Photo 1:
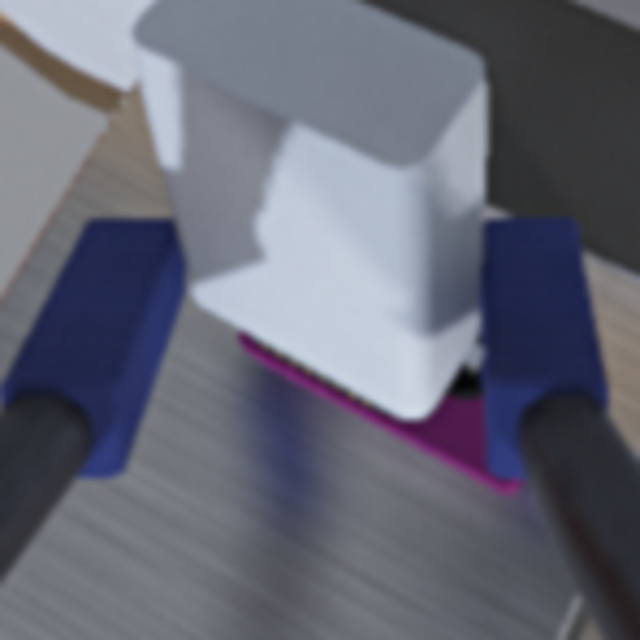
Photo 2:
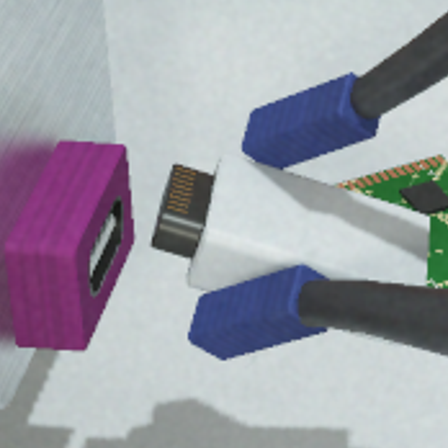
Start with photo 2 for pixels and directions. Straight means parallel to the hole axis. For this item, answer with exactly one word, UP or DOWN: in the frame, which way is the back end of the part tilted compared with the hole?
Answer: DOWN

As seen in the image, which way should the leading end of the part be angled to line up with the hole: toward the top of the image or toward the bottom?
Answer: bottom

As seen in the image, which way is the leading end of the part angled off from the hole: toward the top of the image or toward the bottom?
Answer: top

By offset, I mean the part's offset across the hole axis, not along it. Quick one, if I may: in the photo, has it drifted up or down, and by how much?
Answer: Up, 7.7 mm

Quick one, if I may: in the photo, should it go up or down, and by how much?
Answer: Down, 7.7 mm

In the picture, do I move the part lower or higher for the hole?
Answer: Move it lower in the picture.

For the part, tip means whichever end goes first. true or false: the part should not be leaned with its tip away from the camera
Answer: false
